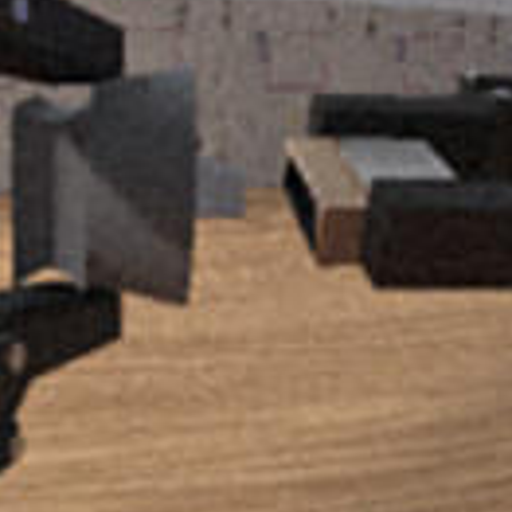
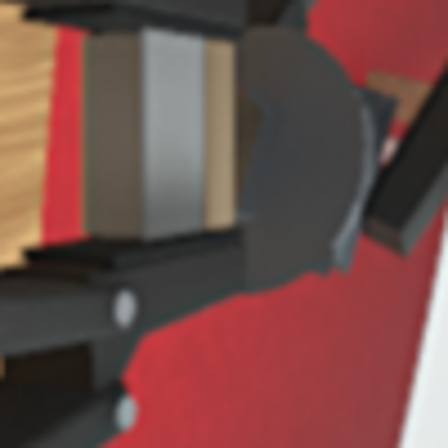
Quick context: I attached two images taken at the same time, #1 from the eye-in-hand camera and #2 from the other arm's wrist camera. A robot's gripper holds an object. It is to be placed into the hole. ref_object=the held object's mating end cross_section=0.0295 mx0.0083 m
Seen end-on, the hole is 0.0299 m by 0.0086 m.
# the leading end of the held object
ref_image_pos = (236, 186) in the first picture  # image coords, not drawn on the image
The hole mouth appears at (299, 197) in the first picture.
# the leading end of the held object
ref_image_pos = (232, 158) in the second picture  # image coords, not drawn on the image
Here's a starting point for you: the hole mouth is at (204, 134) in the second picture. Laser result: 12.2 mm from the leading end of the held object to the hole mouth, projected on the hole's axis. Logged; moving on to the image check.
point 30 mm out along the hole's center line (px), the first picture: (151, 197)
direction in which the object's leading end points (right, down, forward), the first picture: [1.00, 0.03, -0.01]
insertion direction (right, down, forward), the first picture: [1.00, 0.00, 0.05]
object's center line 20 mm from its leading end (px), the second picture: (272, 162)
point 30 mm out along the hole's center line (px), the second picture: (268, 134)
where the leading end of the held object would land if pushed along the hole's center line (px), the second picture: (204, 159)
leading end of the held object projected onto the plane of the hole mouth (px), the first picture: (294, 187)

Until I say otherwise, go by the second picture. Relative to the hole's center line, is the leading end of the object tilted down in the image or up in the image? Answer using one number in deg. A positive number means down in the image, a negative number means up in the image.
-4

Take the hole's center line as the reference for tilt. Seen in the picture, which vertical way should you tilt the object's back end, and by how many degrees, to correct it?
Up, 4°

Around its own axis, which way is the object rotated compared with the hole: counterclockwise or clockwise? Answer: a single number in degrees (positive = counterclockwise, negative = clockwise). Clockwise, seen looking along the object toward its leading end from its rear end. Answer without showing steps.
16

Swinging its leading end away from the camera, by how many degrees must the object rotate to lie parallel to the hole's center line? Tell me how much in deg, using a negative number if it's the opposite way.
0

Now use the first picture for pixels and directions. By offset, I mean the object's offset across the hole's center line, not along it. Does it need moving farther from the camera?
No.

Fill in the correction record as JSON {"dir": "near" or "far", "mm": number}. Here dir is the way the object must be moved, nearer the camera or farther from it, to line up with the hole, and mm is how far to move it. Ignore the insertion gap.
{"dir": "near", "mm": 4.3}
